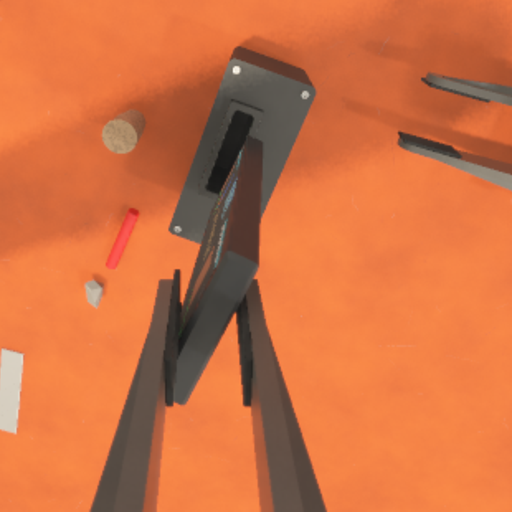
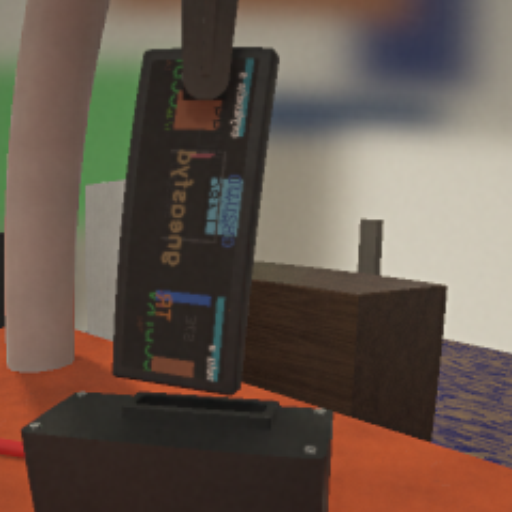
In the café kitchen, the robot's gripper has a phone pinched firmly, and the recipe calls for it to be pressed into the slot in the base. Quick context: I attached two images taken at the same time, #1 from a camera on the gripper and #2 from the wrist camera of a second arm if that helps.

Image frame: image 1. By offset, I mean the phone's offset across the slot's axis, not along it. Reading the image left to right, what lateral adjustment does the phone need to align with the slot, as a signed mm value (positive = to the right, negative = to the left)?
-6.2 mm

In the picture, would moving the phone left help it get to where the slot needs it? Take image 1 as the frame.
Yes

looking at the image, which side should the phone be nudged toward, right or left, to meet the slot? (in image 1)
left

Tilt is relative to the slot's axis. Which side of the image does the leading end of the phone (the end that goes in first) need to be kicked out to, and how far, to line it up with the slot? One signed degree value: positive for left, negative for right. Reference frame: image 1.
2.0°

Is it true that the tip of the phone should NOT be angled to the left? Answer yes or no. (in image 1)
no

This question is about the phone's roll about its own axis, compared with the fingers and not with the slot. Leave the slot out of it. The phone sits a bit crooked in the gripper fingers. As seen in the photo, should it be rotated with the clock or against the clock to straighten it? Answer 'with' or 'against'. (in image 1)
against

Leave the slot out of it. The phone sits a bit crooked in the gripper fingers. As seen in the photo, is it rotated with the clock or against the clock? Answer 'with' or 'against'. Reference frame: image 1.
with

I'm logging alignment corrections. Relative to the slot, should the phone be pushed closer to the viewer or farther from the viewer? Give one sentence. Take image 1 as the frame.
It should be pushed closer to the viewer.

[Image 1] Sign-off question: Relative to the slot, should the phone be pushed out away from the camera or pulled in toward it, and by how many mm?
In toward the camera, 9.1 mm

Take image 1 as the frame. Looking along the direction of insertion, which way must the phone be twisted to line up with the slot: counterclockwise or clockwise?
counterclockwise

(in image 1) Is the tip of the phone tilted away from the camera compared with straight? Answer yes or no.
yes

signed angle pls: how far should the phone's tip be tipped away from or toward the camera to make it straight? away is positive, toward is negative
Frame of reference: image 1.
-4.8°
